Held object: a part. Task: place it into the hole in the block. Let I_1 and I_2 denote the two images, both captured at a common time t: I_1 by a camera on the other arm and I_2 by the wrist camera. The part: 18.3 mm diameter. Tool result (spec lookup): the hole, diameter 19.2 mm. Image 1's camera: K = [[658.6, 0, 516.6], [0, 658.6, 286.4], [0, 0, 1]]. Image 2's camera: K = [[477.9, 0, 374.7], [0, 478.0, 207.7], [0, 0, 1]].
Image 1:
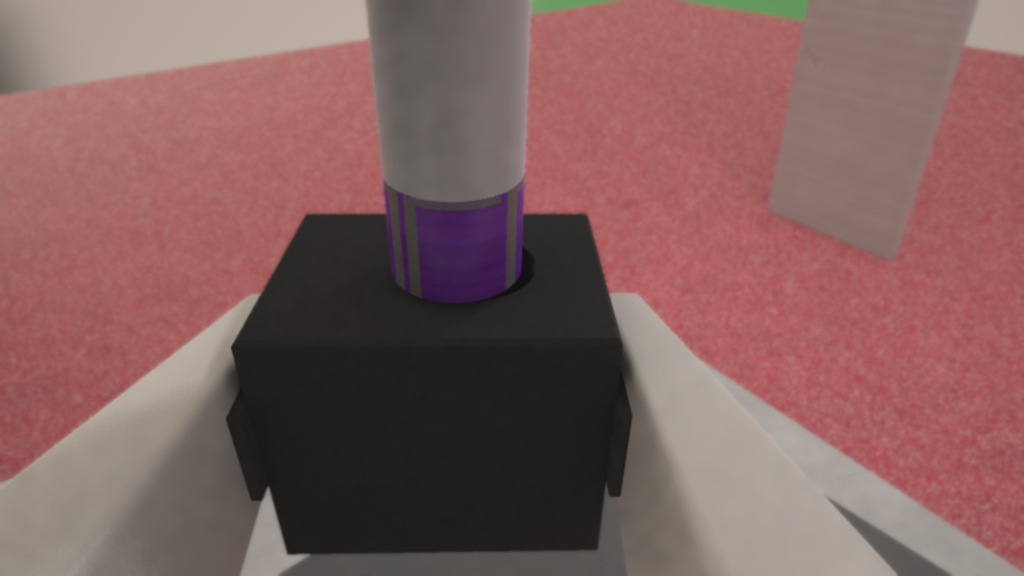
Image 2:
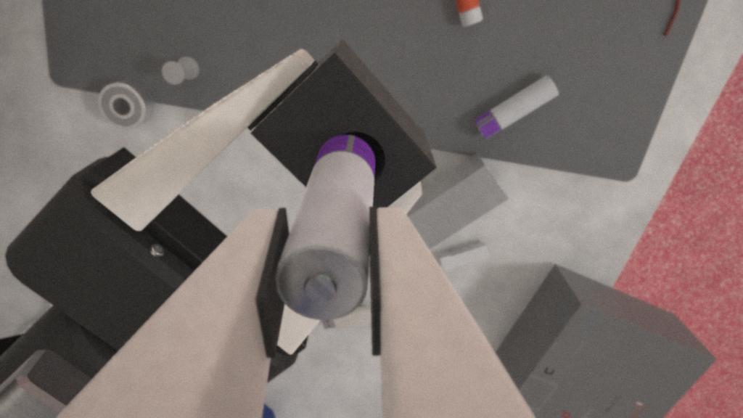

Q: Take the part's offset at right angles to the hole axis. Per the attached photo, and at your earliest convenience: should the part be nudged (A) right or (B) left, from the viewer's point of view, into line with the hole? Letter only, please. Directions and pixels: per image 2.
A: A
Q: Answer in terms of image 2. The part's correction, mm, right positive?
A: 2.7 mm
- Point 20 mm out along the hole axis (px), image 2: (352, 184)
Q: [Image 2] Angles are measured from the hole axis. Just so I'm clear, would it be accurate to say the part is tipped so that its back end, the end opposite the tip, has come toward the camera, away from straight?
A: No
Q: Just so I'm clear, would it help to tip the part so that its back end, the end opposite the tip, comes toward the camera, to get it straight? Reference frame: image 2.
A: Yes
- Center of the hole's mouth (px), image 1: (470, 265)
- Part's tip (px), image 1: (456, 267)
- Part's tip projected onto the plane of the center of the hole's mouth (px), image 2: (346, 161)
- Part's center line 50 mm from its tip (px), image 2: (329, 245)
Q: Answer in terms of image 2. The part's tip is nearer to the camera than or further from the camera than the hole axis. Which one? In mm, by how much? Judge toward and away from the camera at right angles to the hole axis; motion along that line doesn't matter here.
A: Further, 0.4 mm
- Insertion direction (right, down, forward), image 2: [0.00, -0.42, 0.91]
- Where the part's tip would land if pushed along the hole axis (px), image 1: (457, 272)
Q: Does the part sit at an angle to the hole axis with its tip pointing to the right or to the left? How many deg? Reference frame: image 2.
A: Right, 1°
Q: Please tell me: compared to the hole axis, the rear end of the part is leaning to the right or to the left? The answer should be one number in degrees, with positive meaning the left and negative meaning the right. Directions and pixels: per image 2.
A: +1
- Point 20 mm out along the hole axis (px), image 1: (466, 131)
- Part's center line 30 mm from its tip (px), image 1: (450, 50)
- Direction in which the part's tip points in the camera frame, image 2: [0.02, -0.46, 0.89]
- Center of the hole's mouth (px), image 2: (355, 161)
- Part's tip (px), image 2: (346, 162)
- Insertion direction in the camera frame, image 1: [-0.01, 0.85, 0.53]
